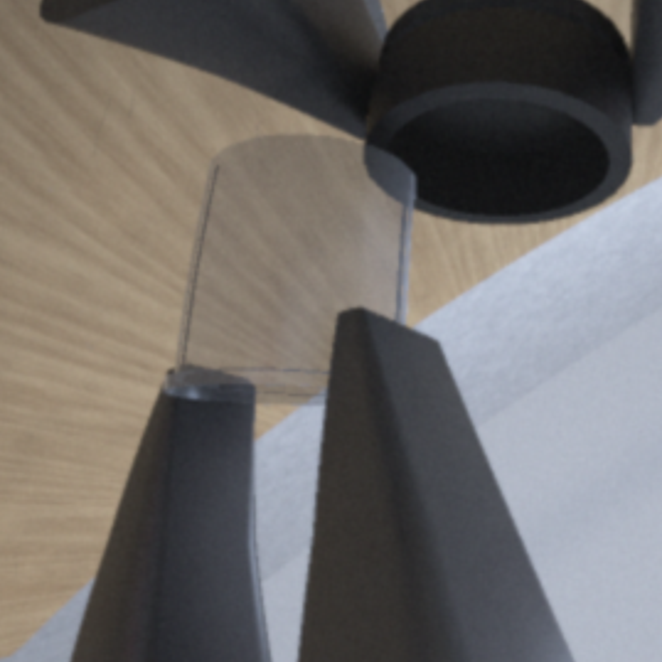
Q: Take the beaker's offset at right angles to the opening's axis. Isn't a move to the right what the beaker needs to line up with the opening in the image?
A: Yes
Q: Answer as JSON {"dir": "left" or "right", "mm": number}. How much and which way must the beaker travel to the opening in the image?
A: {"dir": "right", "mm": 30.0}
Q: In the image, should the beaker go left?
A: No
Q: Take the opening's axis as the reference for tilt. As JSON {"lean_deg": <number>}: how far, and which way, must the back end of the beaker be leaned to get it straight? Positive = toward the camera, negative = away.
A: {"lean_deg": 9}
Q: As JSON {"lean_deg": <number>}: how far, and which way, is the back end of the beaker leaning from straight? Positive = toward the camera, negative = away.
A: {"lean_deg": -9}
